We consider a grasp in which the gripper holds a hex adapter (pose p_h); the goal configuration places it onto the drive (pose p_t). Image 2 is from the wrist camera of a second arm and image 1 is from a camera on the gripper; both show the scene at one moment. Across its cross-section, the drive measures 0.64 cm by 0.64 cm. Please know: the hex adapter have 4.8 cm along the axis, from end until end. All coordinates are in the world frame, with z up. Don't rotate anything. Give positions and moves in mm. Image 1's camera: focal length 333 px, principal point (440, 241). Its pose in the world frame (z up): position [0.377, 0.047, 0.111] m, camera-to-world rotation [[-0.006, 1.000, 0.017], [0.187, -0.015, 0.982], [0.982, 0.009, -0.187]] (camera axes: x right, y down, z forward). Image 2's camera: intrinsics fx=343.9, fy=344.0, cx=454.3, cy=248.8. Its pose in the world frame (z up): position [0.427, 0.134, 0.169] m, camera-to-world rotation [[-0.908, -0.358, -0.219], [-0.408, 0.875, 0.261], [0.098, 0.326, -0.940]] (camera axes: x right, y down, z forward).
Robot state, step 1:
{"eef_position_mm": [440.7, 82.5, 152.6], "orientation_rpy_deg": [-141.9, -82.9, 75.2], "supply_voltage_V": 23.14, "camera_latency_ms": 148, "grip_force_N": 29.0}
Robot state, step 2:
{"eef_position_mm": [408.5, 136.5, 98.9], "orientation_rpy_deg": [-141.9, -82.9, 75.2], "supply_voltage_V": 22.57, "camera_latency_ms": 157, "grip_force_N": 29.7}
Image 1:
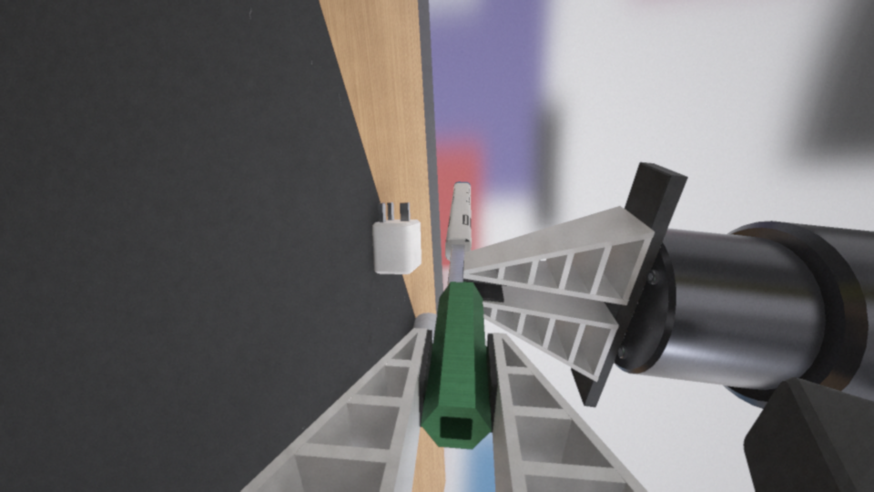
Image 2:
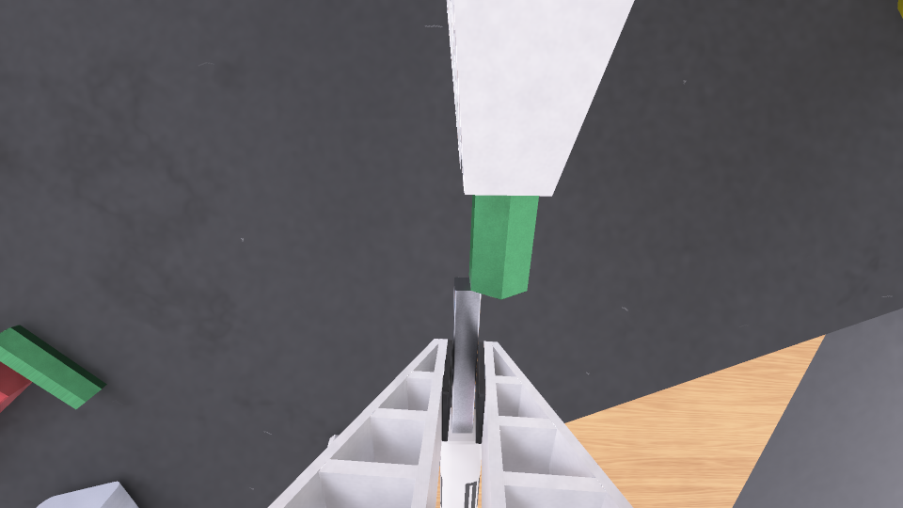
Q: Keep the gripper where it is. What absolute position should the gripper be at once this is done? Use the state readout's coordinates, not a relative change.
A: [408.5, 136.5, 98.9]
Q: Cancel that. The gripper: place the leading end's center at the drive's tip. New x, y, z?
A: [414.0, 140.2, 96.0]
